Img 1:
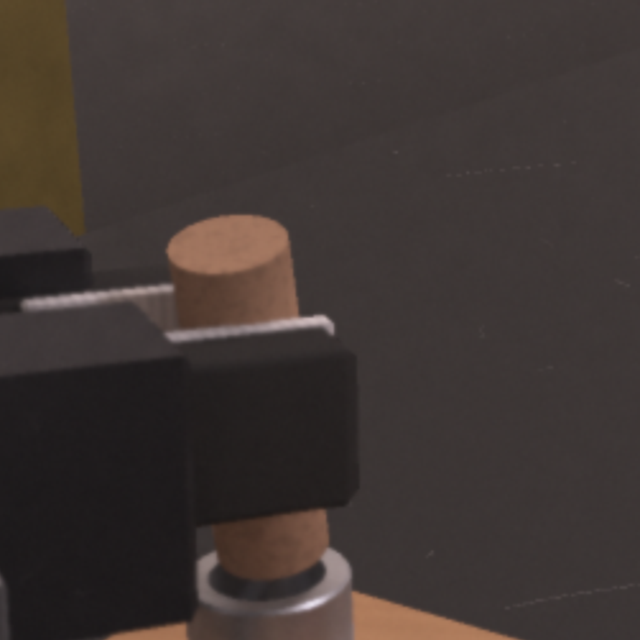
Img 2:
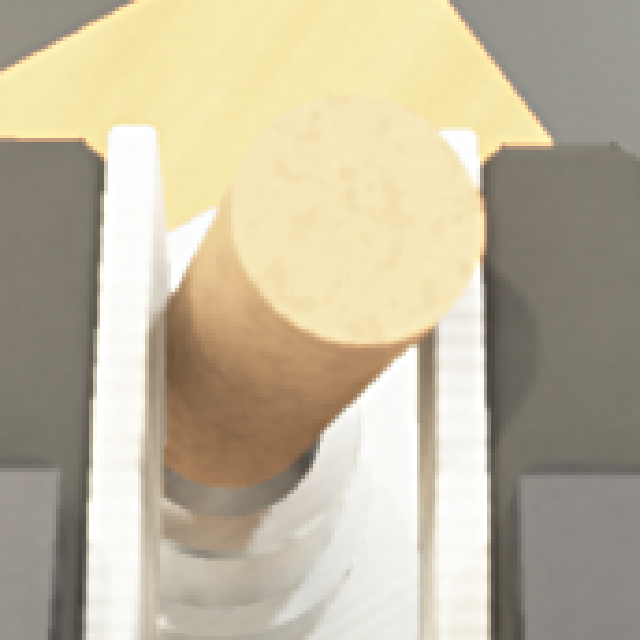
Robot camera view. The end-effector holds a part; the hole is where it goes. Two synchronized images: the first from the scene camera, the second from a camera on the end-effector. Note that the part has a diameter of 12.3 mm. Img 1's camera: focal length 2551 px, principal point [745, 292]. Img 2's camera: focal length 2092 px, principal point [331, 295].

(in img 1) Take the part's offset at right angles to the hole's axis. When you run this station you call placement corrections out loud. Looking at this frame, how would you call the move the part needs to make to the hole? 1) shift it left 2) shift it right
1
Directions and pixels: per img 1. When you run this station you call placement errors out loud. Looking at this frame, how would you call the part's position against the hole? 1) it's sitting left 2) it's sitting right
2
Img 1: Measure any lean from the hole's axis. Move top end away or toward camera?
away
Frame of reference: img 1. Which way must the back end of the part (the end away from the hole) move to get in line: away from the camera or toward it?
Away from the camera
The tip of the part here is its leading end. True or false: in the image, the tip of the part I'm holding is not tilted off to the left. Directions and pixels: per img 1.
True
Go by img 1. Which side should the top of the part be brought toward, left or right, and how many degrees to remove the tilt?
Right, 4°
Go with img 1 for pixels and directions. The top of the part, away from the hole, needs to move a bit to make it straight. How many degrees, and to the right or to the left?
4° to the right
